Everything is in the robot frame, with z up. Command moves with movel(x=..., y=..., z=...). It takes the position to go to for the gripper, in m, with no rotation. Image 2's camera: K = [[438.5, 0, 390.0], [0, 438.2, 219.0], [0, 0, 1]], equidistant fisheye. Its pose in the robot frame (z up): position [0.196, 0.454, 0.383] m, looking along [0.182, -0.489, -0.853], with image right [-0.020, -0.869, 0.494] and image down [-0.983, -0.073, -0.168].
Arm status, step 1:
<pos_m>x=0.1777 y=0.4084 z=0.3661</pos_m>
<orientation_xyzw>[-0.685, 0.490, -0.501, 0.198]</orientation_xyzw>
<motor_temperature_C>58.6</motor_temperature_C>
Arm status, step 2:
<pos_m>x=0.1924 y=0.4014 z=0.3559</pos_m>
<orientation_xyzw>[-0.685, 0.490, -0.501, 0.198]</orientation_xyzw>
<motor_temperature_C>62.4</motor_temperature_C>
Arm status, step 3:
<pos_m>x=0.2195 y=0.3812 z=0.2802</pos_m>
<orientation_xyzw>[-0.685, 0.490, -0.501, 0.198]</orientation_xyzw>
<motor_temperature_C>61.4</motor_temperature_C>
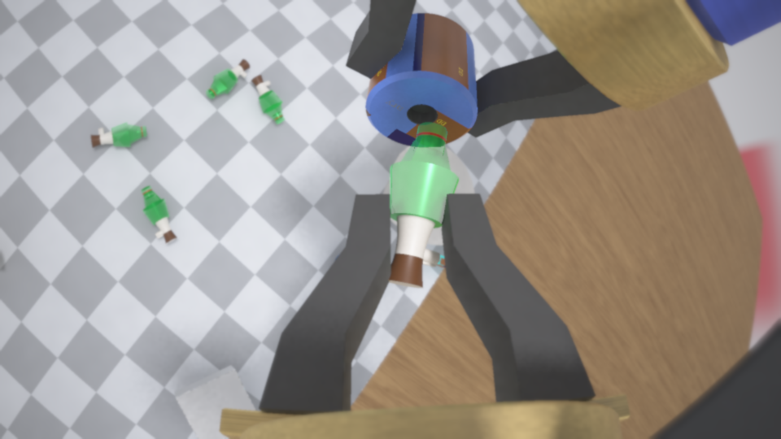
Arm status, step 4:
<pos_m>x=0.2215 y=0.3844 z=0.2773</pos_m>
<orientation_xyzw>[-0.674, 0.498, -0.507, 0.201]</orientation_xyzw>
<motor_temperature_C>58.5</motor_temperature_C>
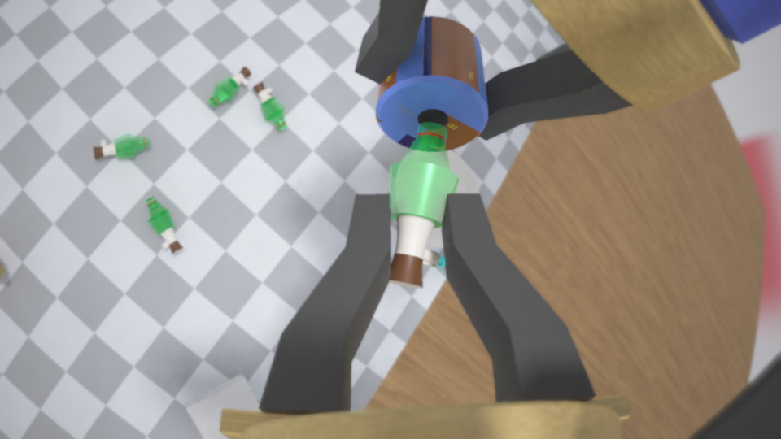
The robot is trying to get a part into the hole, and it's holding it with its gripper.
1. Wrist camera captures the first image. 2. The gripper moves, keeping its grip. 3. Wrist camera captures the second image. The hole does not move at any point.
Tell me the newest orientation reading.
[-0.674, 0.498, -0.507, 0.201]
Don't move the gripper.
movel(x=0.2215, y=0.3844, z=0.2773)
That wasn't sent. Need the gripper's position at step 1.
x=0.1777 y=0.4084 z=0.3661
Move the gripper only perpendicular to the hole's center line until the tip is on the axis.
movel(x=0.2215, y=0.3844, z=0.2773)
